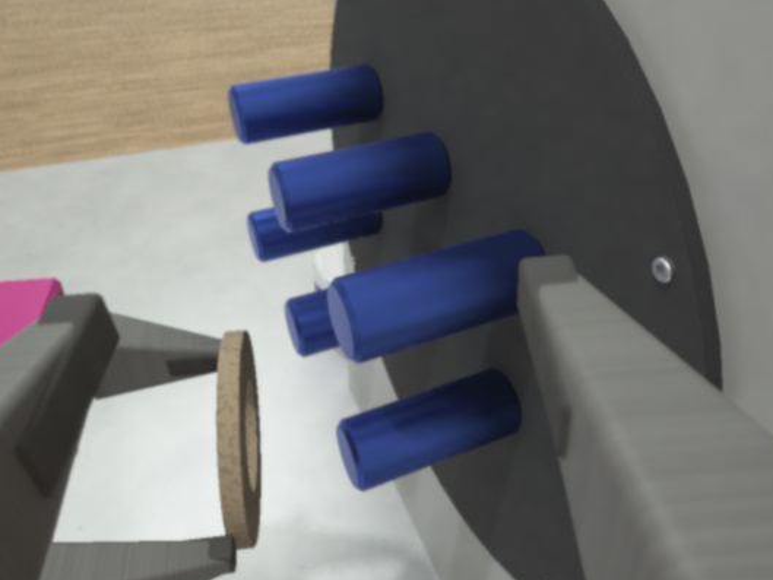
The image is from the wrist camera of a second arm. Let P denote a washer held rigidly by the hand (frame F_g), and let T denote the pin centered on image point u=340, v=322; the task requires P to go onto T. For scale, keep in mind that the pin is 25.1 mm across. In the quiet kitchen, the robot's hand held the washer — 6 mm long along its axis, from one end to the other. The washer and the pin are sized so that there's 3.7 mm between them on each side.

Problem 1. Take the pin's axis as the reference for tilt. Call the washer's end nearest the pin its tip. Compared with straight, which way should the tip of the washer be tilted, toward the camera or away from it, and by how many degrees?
Away from the camera, 9.3°

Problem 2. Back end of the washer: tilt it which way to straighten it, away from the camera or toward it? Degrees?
Toward the camera, 9.3°

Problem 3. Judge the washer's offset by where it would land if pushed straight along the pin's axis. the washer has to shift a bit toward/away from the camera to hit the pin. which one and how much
toward, 28 mm

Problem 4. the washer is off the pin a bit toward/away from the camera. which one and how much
away, 28 mm

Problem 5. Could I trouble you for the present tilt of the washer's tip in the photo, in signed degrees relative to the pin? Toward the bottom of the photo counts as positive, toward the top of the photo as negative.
+12.4°

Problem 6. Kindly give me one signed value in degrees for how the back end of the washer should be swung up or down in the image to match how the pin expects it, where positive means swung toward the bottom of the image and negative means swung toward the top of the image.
+12.4°

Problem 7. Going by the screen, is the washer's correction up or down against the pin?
The correction is up on the screen.

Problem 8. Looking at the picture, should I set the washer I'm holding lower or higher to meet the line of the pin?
higher

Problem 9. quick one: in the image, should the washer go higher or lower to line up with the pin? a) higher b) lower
a
